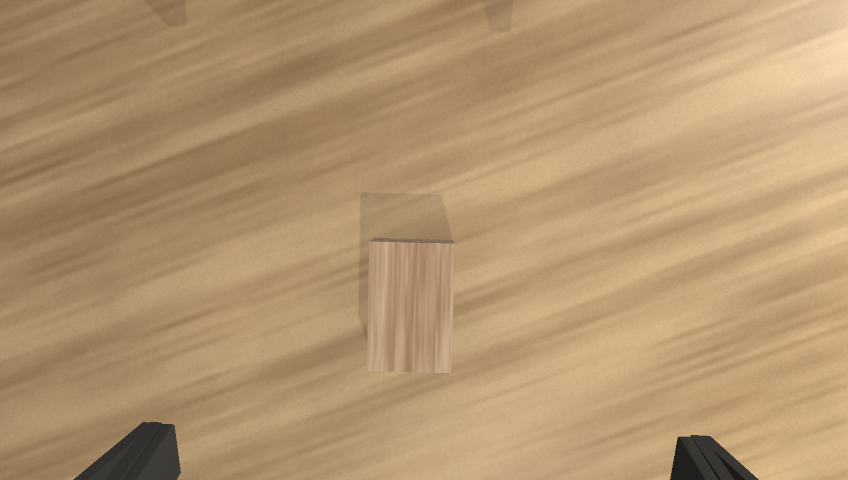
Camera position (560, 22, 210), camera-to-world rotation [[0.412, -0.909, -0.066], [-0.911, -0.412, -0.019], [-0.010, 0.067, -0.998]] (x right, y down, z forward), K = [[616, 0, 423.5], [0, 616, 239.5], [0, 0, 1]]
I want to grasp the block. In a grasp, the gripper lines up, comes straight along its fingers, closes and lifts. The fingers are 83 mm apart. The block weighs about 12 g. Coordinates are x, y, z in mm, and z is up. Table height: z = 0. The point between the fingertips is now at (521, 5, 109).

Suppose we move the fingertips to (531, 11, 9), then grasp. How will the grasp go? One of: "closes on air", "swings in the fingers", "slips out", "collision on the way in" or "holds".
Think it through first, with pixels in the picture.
Open fingertips: (297, 289) and (549, 294)
Their height above the table: 9 mm
Way in: clear.
The fingers overlap it by 11 mm from their tips.
Width at the pads: 26 mm
Once gripped, the pads press on it head-on.
Weight: about 12 g
Center of mass: (411, 303)
The pads can hold that.
Answer: holds

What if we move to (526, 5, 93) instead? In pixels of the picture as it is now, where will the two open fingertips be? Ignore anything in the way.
(223, 388) and (652, 398)
